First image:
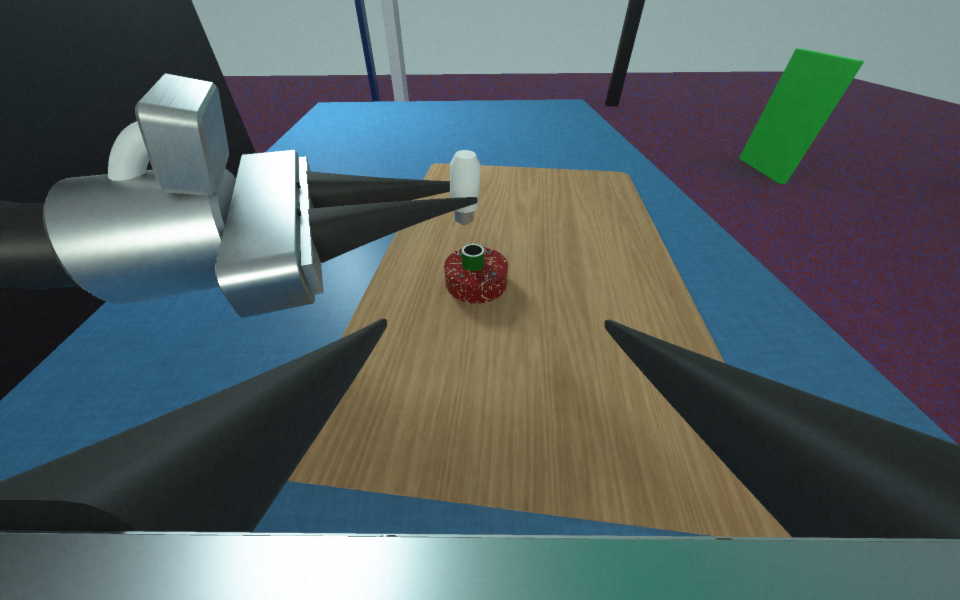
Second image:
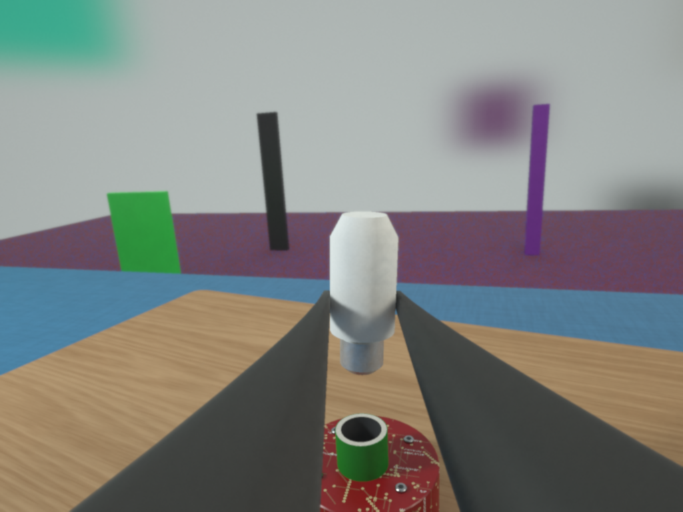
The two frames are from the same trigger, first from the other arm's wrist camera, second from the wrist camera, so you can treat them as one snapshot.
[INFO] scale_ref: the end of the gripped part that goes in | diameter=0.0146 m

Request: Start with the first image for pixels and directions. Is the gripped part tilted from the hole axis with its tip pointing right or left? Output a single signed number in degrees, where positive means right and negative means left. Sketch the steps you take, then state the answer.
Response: Tip at [463, 221]
50 mm back along its center line: [465, 157]
If it were straight, that would be at [462, 156]
The difference has a component of 3.0 px right
At about 1.47 px/mm, that's 3.0 / 1.47 = 2.0 mm
Its upper end leans asin(2.0 / 50) = 2° that way, so its tip points left
=> -2
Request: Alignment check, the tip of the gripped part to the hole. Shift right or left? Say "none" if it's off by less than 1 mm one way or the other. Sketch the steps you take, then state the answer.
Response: Tip at [463, 221], hole at [473, 250]
Gap along the axis ≈ 29.7 mm
Pushed straight in, it lands at [464, 252]
Its miss has a component of 8.4 px left
Scale that way ≈ 1.19 px/mm
Offset = 8.4 / 1.19 = 7.1 mm
=> right
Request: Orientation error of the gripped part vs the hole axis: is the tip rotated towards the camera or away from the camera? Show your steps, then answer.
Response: If it were straight, the gripped part would be seen about 60° from end-on
It's seen about 57° from end-on
Its upper end leans 60 - 57 = 3° towards the camera, so its tip points away from the camera
=> away
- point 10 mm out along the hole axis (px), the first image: [473, 240]
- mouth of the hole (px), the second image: [361, 429]
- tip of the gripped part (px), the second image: [361, 367]
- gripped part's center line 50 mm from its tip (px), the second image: [364, 221]
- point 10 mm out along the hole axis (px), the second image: [360, 405]
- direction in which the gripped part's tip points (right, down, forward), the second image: [0.00, 0.97, 0.25]
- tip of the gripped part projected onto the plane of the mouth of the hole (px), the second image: [364, 442]
